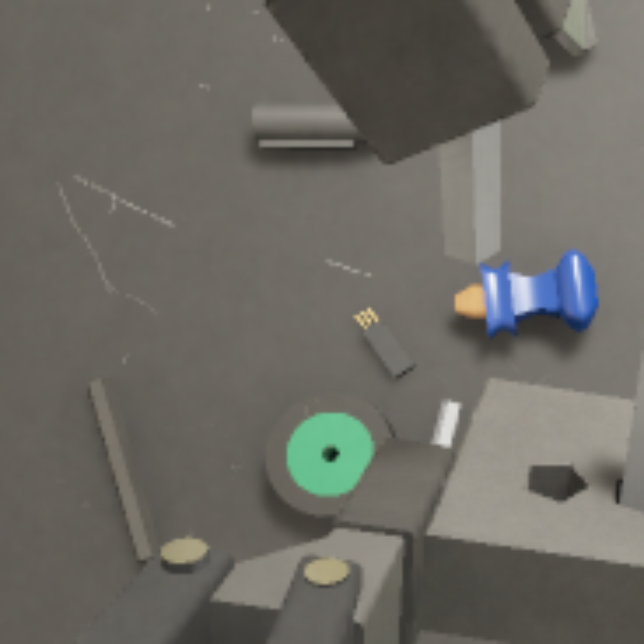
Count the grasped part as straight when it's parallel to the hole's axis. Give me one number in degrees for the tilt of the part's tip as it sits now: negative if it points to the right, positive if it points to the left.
-3°
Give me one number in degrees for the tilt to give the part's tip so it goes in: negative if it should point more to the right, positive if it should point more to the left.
+3°
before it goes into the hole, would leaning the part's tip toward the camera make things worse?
no
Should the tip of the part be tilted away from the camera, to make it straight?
No
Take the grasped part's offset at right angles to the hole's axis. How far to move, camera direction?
17 mm toward the camera.
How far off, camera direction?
17 mm too far from the camera.
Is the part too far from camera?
Yes
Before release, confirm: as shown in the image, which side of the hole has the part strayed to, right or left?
Left
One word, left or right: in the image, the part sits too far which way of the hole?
left
